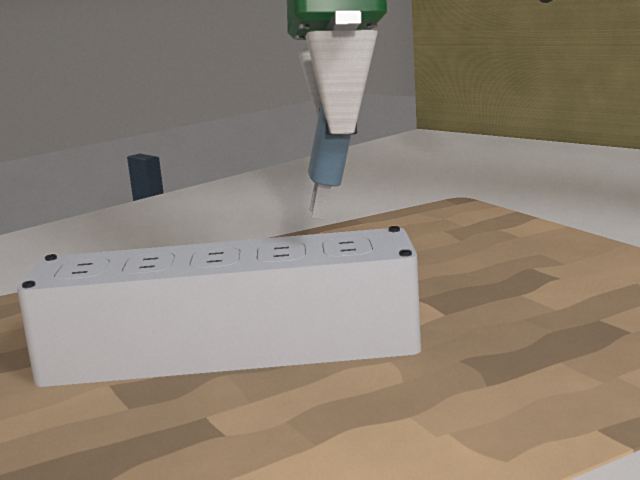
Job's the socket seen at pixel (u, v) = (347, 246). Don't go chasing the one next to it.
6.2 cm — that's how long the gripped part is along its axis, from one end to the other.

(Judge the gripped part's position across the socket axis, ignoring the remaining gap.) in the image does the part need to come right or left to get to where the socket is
right

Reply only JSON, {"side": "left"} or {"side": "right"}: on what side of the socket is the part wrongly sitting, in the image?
{"side": "left"}

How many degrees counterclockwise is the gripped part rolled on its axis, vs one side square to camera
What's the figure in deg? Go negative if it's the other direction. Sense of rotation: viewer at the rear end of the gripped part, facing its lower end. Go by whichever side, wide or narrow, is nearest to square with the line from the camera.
+8

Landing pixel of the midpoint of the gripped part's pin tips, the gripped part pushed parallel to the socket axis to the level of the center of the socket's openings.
(318, 246)

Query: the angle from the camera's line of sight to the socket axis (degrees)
73°

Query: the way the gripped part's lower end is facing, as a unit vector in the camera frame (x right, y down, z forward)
[-0.19, 0.94, 0.28]

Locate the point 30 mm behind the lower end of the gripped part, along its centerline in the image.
(328, 157)

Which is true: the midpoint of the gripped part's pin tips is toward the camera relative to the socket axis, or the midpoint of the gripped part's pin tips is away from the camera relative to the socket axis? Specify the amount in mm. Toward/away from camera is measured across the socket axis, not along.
Away, 3.5 mm

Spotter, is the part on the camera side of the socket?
No

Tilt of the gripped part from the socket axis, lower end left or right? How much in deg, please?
Left, 15°

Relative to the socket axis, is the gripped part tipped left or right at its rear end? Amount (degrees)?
Right, 15°

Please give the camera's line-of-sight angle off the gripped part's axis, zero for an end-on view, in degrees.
75°

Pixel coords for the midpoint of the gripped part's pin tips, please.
(316, 215)

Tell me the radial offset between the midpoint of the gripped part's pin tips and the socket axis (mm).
14.6 mm
